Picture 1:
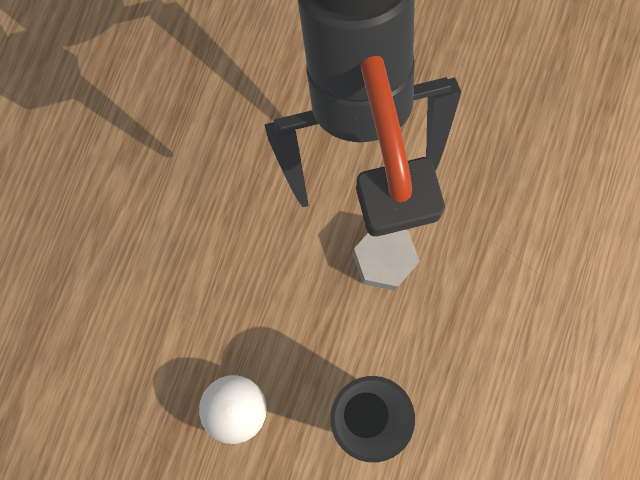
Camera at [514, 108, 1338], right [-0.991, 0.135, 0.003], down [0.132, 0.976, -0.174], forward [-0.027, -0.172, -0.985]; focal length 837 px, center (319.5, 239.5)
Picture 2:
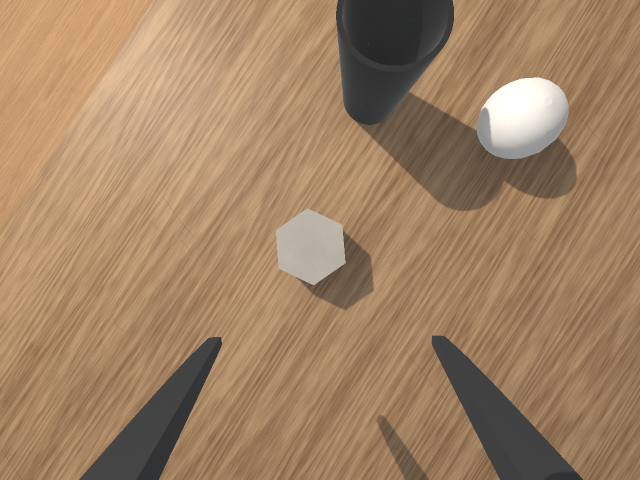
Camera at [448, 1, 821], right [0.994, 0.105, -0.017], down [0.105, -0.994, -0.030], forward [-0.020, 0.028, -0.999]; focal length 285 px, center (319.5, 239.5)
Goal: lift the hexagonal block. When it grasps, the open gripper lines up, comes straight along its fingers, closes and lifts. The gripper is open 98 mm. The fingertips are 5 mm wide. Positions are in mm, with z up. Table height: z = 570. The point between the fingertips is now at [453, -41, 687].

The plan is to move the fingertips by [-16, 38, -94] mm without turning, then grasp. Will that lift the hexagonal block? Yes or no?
Yes
